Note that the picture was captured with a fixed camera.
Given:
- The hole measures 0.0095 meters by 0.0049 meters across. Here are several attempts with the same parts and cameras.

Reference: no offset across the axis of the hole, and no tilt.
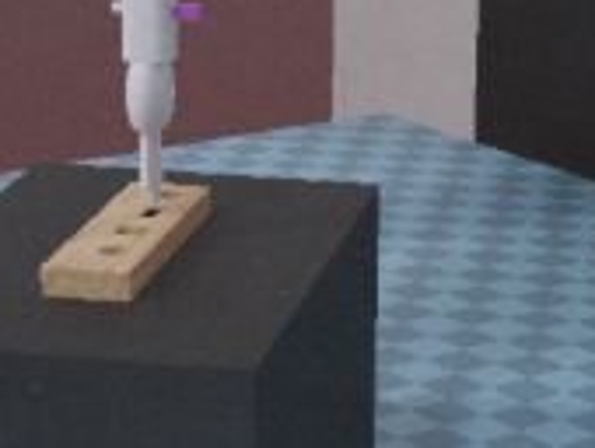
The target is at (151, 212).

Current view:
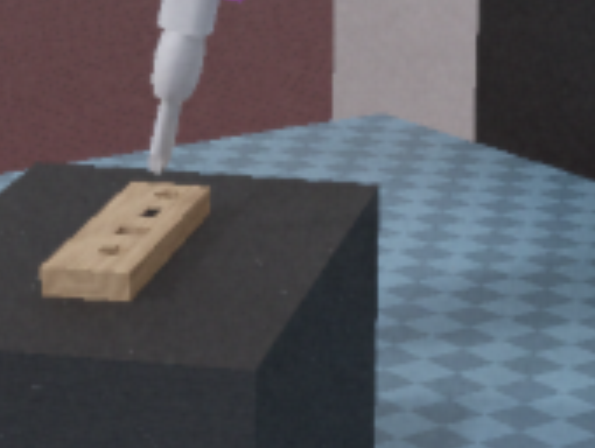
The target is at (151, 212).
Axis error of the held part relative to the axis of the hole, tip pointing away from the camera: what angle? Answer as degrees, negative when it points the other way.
+4

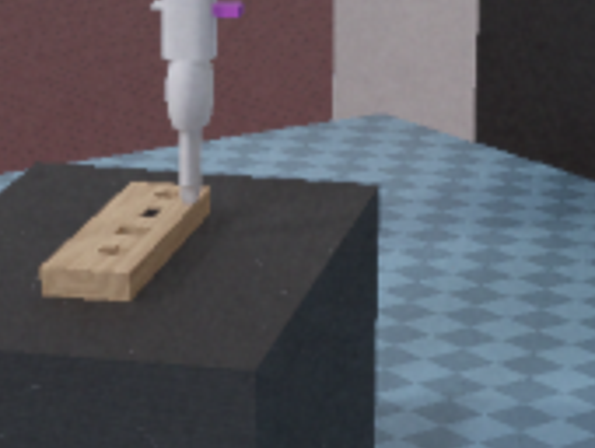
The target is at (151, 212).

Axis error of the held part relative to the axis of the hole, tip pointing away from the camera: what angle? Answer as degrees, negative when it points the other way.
0

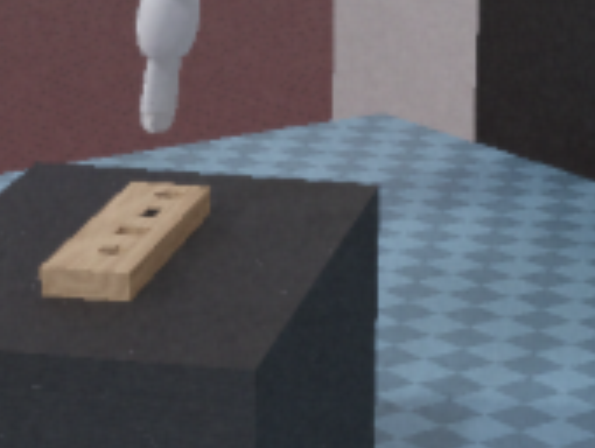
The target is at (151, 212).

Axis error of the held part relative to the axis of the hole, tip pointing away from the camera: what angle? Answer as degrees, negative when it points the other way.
+2

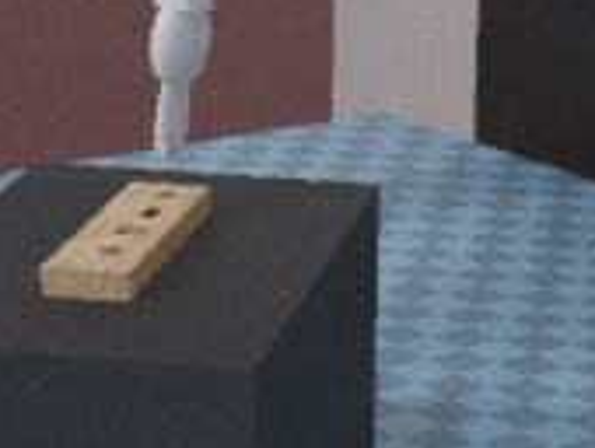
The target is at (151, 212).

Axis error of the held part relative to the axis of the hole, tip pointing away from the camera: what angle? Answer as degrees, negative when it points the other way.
-2
